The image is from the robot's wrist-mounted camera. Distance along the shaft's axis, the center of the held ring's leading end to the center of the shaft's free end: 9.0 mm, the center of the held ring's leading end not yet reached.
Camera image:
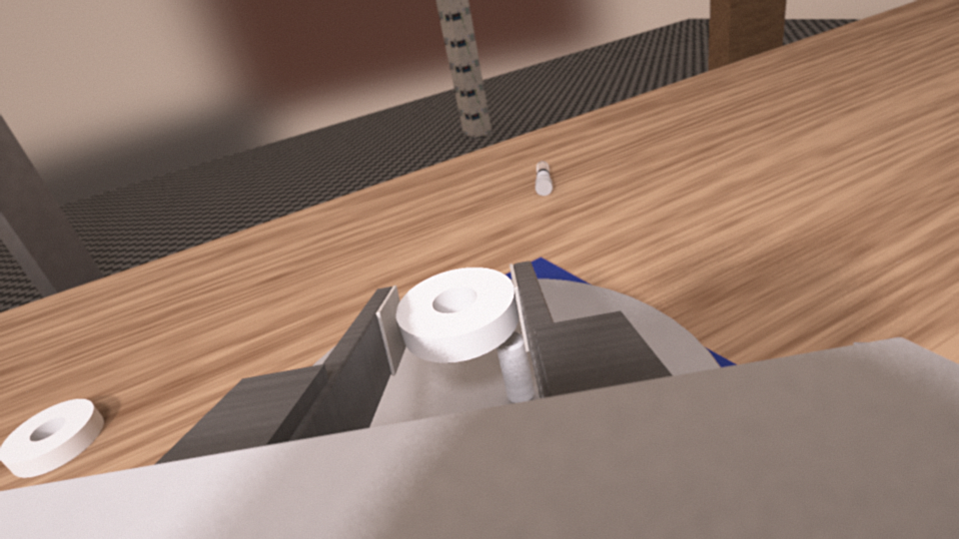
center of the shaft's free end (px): [509, 338]
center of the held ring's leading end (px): [461, 324]
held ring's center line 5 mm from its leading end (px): [457, 310]
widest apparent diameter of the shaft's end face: 24 px
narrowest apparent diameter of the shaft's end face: 15 px
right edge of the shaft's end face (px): [521, 335]
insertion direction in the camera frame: [0.19, 0.85, 0.50]
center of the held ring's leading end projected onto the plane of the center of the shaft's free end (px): [467, 348]

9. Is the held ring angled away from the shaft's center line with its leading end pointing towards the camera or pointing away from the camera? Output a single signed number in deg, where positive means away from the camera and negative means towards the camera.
0

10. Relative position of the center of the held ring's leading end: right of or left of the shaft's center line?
left

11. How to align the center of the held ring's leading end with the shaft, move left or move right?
right
